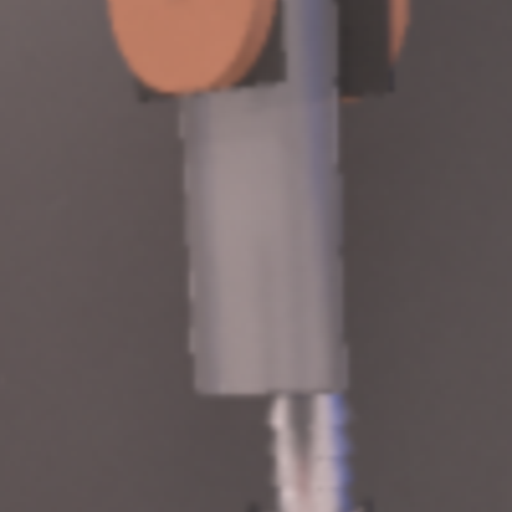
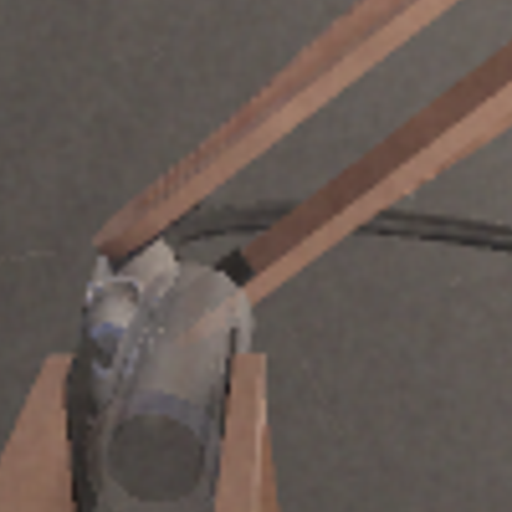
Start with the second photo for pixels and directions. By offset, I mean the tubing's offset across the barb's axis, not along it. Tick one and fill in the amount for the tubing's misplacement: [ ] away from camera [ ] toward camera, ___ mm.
Toward camera, 7.6 mm
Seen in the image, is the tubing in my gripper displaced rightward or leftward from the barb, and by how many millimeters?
Rightward, 9.1 mm
